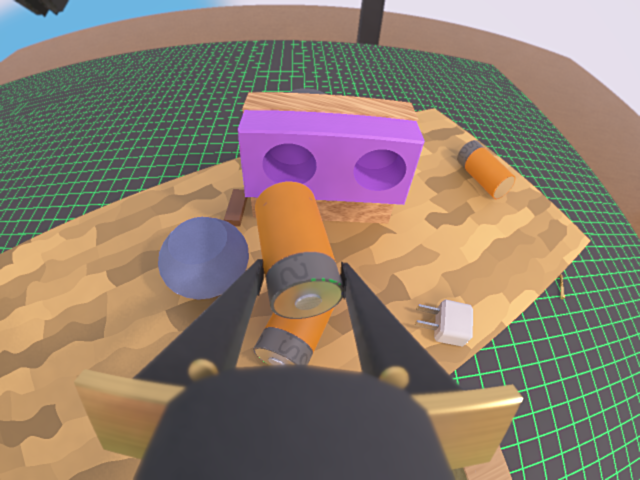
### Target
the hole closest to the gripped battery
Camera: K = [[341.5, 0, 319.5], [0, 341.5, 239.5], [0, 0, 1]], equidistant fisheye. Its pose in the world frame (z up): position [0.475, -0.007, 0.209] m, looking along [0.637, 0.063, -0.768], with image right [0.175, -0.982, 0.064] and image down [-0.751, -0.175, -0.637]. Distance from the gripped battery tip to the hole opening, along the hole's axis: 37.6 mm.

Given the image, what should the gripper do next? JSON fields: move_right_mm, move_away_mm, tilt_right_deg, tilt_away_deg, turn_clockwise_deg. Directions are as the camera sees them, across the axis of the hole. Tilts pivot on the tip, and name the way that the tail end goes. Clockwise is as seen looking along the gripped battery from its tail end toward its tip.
{"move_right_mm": 0.1, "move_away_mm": 2.6, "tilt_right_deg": -13, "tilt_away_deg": 2, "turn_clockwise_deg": 0}
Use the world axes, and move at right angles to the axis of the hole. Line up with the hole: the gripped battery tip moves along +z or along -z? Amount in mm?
-z, 2.6 mm
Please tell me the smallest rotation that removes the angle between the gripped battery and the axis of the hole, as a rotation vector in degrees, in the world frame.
[0, -1, -13]
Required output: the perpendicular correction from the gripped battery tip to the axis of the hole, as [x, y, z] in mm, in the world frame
[0.0, 0.1, -2.6]
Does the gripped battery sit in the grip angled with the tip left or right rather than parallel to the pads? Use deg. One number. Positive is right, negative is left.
-13
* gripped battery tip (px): (285, 204)
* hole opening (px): (289, 165)
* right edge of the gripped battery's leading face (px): (314, 203)
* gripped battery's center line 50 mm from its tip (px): (302, 280)
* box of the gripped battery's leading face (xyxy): [254, 181, 314, 225]
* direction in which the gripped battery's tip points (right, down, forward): [-0.23, -0.75, 0.63]
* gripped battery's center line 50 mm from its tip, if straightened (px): (277, 283)
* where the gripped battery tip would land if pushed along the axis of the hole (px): (289, 162)
